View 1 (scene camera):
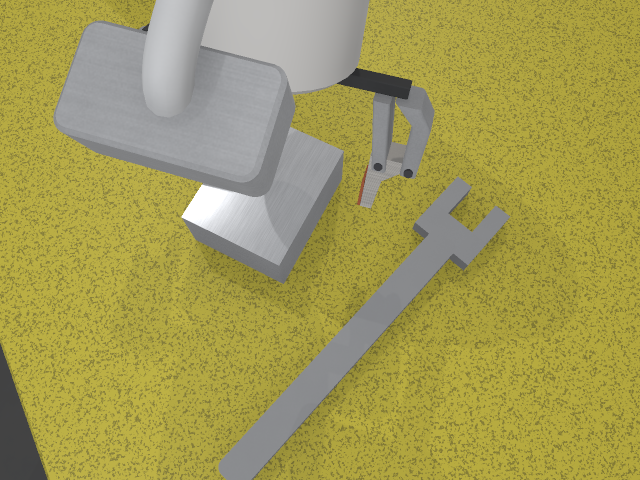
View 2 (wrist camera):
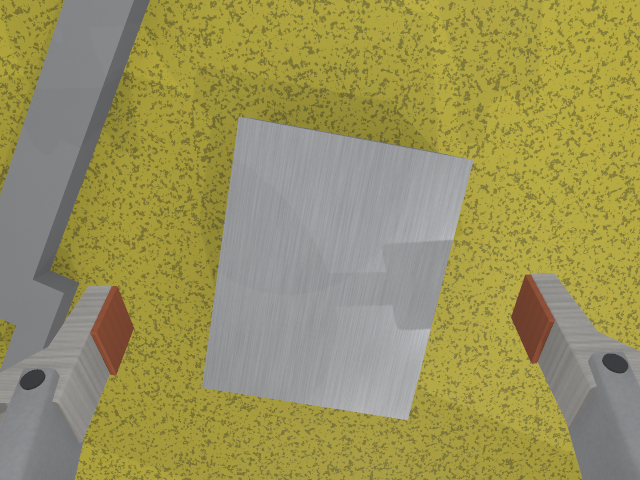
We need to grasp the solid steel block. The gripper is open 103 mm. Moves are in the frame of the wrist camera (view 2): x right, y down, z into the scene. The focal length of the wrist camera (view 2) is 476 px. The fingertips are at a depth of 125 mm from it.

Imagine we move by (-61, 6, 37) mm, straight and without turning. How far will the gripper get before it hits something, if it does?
About 21 mm

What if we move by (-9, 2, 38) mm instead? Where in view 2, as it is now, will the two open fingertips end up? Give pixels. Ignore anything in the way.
(146, 297) and (446, 289)
